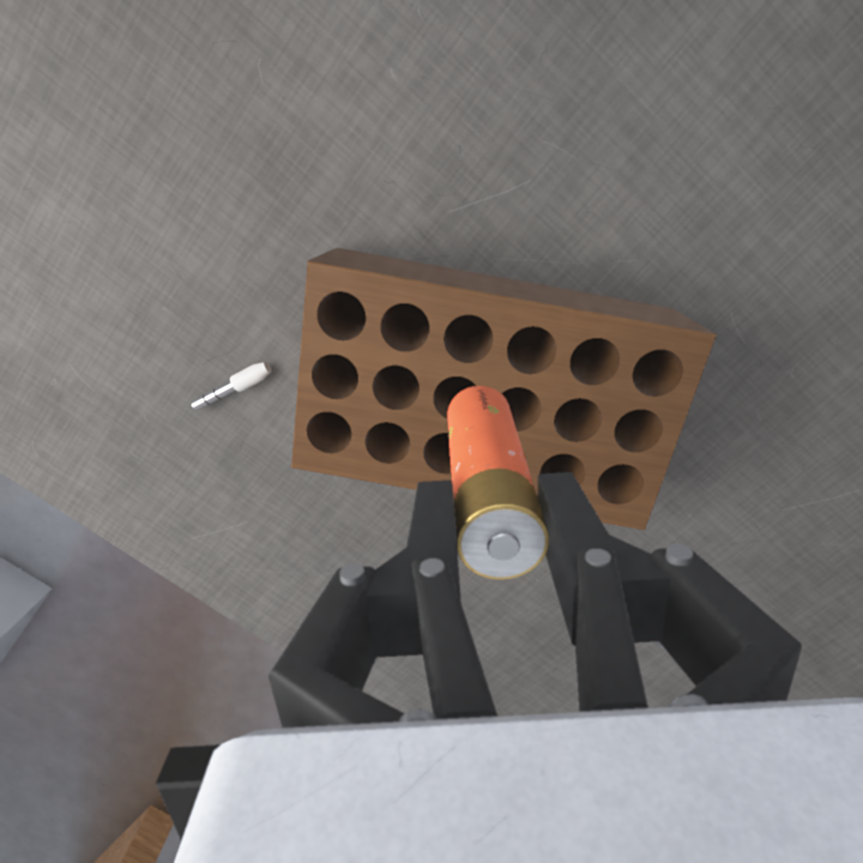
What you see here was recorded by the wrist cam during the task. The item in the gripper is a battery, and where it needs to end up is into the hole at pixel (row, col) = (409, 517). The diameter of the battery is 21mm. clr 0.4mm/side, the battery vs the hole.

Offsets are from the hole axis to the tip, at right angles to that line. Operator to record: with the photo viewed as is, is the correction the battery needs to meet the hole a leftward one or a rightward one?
Rightward

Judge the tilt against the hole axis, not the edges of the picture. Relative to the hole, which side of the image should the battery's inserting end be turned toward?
Right

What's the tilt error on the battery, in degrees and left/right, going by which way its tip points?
3° left

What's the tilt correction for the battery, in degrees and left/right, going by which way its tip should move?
3° right

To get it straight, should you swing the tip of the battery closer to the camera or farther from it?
farther

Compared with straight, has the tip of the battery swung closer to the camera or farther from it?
closer

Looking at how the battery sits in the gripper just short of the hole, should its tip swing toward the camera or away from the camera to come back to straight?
Its tip should swing 4° away from the camera.

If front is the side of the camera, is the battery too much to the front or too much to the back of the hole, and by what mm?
Too much to the front, 26.4 mm.
